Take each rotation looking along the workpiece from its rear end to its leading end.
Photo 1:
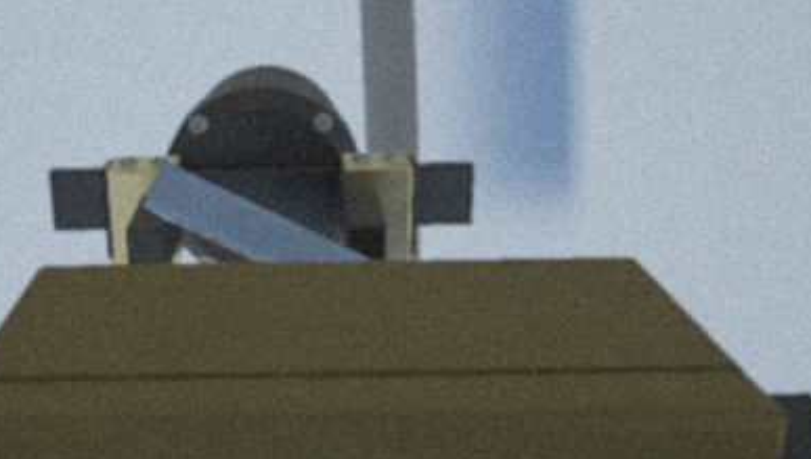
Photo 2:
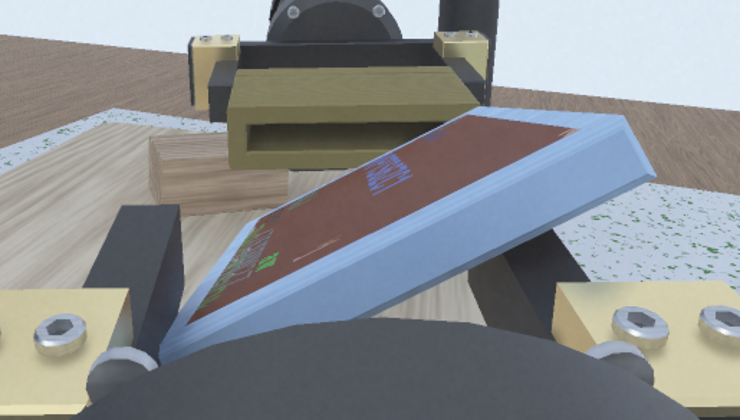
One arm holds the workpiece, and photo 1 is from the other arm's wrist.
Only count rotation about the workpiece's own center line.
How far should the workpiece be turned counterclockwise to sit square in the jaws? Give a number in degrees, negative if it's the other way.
-26

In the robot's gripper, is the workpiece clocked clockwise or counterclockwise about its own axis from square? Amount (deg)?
counterclockwise, 26 degrees
